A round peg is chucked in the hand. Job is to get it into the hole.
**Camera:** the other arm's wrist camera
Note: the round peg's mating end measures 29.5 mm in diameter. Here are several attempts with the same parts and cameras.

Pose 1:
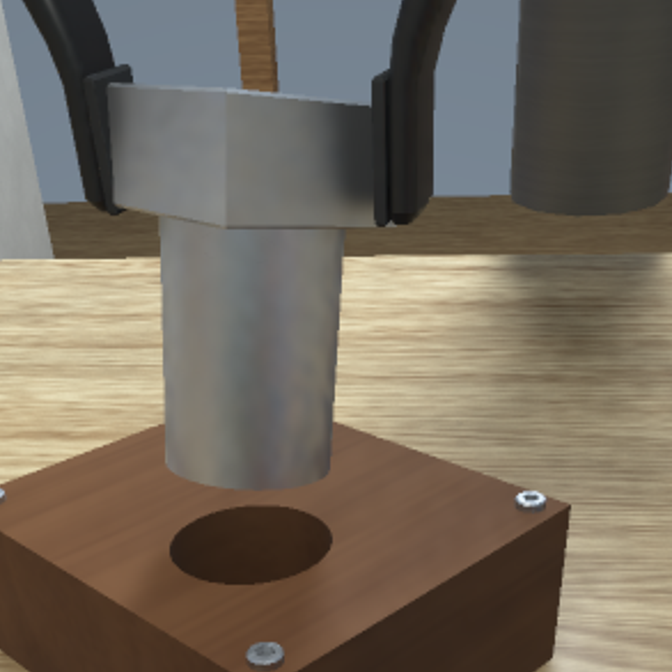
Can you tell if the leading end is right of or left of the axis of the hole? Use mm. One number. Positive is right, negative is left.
+1.0
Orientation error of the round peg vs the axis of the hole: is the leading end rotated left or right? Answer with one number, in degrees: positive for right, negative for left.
-7
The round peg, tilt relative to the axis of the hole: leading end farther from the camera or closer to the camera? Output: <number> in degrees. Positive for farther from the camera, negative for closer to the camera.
-7
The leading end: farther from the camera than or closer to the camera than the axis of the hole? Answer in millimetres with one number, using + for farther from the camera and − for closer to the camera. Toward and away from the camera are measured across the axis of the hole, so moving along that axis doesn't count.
+6.9
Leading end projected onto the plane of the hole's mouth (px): (254, 524)
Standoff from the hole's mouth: 12.3 mm

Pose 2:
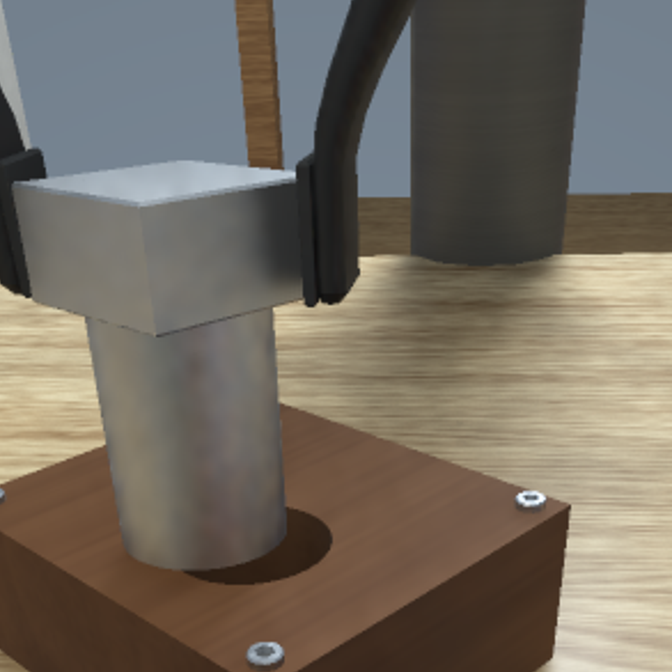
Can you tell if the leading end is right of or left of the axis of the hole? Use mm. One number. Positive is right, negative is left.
-8.0
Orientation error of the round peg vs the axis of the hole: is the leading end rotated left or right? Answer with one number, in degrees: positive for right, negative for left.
-1
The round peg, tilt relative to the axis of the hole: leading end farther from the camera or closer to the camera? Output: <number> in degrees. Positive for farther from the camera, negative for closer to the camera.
-3
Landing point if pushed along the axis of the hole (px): (207, 545)
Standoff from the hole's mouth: 2.7 mm

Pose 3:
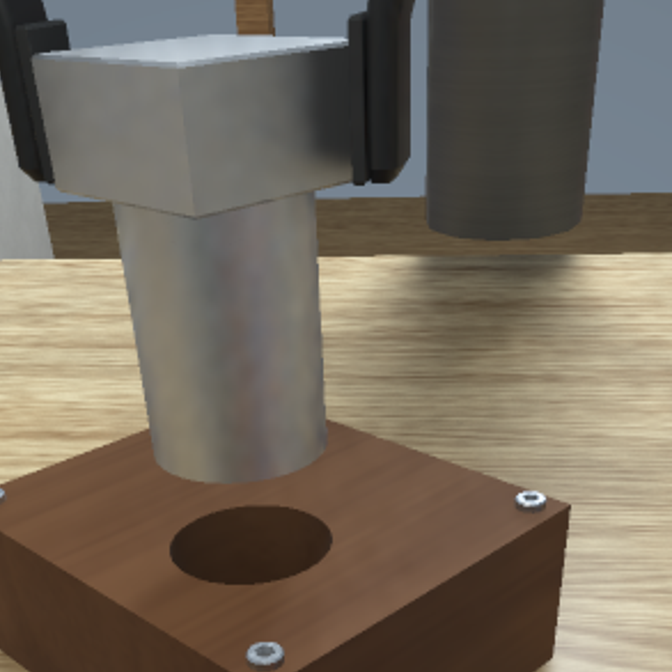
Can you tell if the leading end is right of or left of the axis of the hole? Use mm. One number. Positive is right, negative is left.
0.0
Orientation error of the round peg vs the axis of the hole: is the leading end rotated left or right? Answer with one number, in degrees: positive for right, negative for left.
0
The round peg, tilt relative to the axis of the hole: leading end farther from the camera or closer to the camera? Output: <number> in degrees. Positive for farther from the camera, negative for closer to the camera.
0
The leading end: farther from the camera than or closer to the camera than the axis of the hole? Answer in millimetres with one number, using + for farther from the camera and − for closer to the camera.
0.0
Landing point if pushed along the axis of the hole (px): (251, 542)
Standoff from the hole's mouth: 18.7 mm

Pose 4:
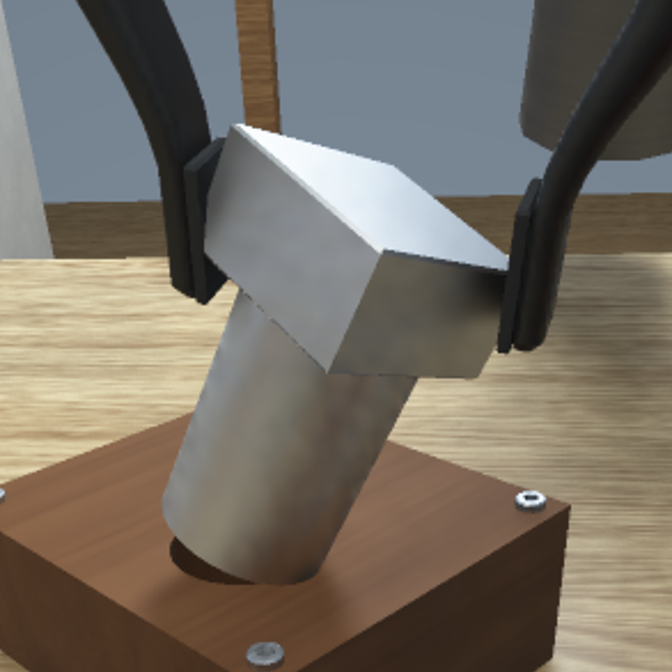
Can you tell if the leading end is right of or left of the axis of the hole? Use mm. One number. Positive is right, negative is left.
-0.8
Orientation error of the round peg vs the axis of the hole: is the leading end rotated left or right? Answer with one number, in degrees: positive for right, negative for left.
-25
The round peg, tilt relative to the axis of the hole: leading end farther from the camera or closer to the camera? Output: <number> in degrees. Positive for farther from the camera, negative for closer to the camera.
+7
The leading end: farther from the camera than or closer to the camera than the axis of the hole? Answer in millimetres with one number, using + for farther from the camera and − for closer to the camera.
-7.2
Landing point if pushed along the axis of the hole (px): (248, 562)
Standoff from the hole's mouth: 6.7 mm

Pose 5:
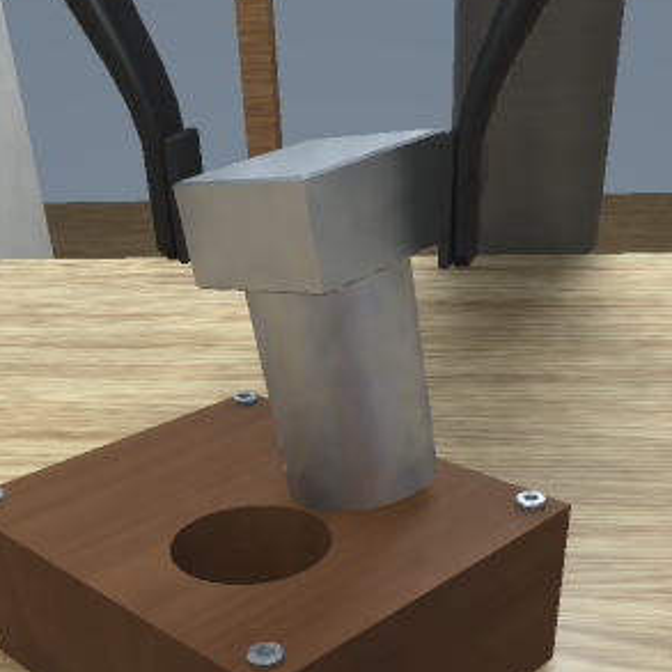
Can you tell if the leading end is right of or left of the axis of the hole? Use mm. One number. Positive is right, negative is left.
+22.0
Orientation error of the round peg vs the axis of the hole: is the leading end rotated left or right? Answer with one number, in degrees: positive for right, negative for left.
+8
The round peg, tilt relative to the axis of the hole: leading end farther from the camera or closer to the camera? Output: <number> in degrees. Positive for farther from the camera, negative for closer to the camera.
-3
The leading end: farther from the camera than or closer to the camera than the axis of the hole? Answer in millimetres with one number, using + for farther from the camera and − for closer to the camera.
+19.4
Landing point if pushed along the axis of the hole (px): (363, 488)
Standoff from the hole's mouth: 2.3 mm

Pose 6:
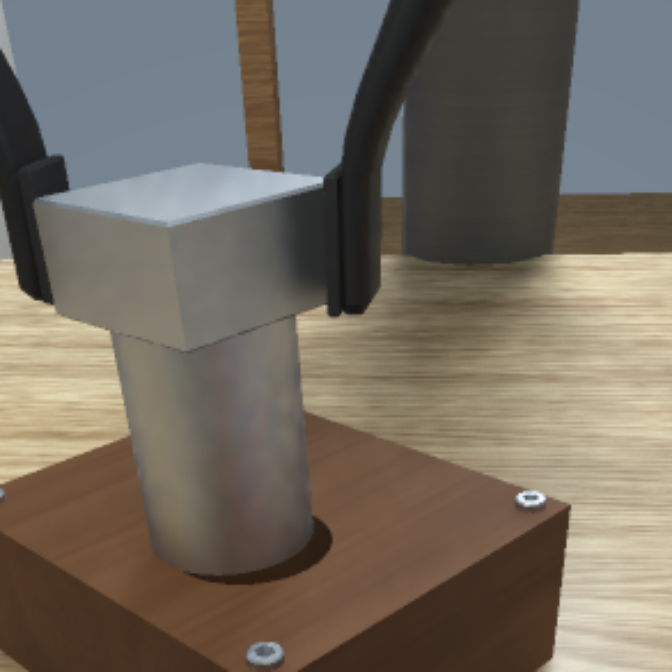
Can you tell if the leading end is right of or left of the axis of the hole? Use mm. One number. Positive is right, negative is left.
-3.2
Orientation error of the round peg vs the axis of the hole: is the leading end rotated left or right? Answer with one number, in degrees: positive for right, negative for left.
+1
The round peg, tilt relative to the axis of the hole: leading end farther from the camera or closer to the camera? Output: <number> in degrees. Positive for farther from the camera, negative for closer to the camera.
0
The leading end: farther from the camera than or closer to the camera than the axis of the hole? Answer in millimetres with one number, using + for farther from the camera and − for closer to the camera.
+1.4
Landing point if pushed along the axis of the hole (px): (233, 540)
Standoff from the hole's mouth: 1.3 mm
